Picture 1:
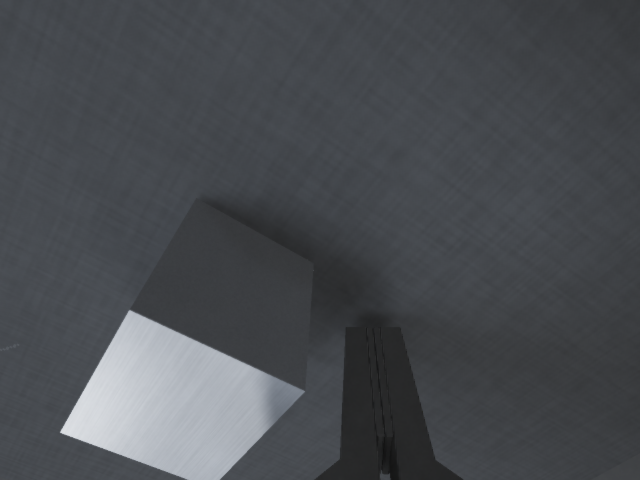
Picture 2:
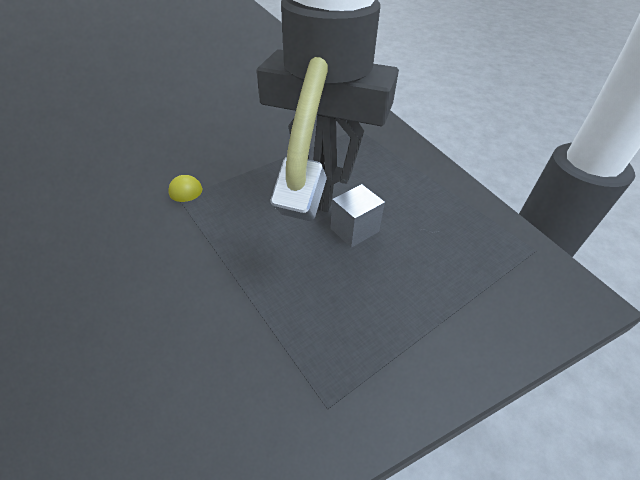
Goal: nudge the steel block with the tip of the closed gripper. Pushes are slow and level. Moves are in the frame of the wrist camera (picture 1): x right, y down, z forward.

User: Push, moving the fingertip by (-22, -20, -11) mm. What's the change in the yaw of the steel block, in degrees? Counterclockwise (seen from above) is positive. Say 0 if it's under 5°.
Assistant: 33

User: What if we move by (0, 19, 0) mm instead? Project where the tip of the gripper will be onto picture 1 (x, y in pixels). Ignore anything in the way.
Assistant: (372, 414)

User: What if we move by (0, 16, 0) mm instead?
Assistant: (372, 405)

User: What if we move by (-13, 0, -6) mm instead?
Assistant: (325, 352)
